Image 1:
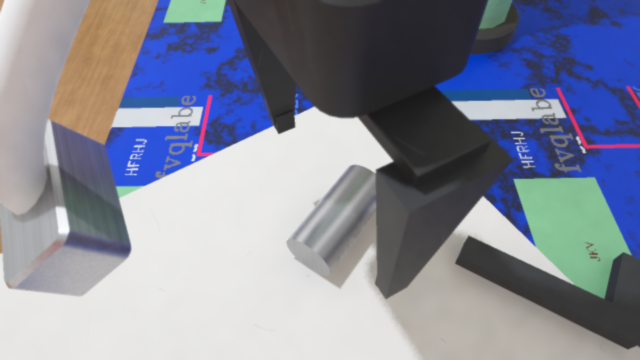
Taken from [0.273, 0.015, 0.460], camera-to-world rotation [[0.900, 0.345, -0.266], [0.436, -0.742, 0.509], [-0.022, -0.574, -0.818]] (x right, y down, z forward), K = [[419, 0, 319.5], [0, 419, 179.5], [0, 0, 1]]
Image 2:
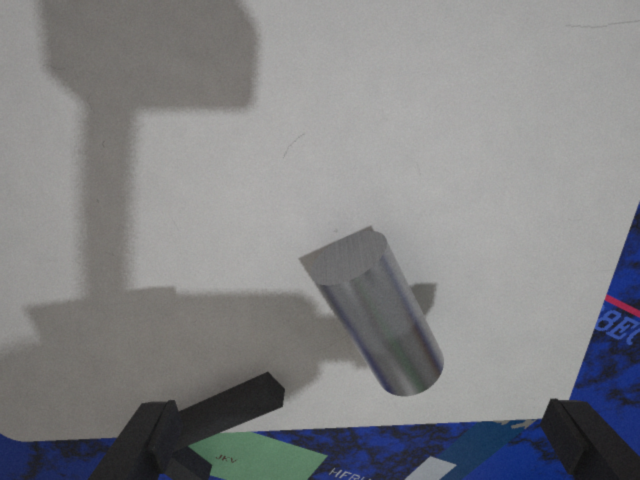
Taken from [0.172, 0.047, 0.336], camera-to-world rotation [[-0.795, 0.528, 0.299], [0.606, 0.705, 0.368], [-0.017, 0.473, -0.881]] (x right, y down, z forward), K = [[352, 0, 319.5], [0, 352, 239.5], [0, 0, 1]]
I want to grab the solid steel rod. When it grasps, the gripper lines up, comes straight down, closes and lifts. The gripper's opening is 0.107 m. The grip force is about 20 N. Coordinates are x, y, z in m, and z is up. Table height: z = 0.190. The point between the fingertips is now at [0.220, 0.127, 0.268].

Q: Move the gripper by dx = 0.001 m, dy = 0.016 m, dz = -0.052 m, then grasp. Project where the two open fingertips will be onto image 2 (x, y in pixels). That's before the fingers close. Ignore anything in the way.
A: [248, 327] and [492, 325]

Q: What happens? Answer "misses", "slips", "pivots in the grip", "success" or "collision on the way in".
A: slips
